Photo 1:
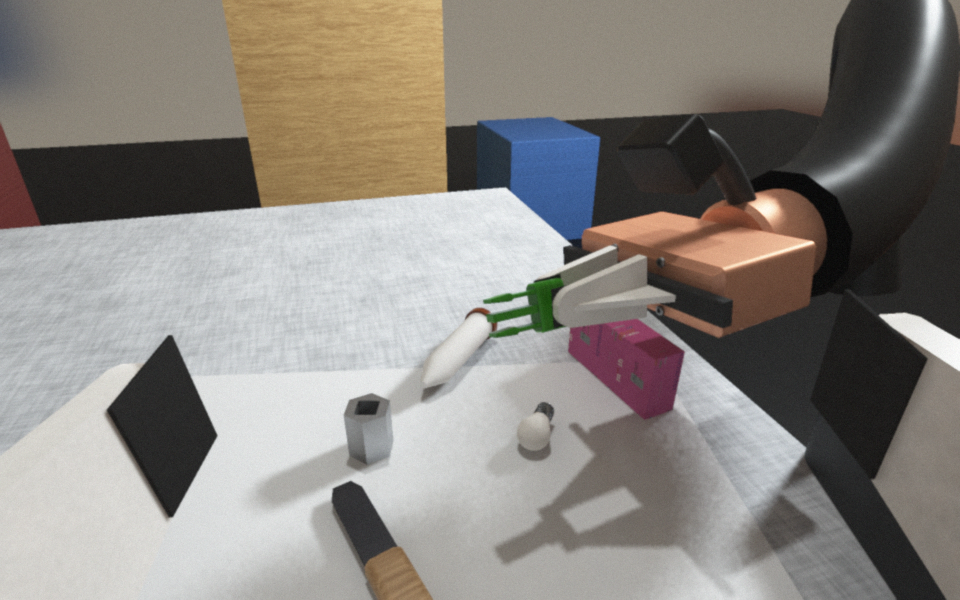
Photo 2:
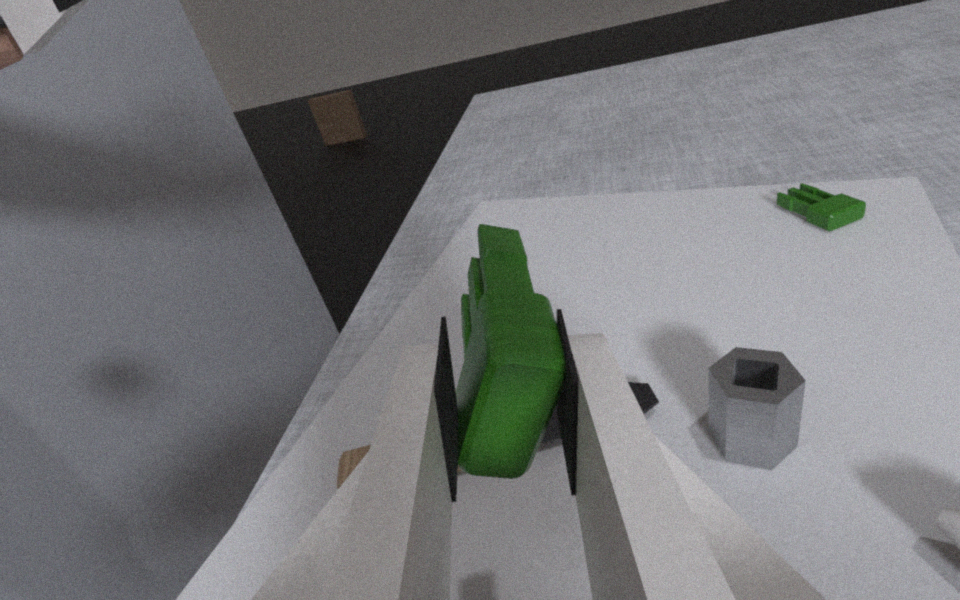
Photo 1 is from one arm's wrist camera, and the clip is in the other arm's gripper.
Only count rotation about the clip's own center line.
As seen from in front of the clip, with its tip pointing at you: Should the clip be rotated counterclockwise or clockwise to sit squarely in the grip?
clockwise
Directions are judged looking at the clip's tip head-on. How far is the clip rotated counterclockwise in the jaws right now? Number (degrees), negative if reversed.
+17
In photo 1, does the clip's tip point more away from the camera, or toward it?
toward
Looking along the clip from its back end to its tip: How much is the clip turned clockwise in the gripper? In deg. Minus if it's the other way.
+17
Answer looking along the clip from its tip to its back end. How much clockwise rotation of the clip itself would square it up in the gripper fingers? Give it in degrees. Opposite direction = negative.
+17
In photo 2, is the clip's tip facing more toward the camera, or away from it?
away
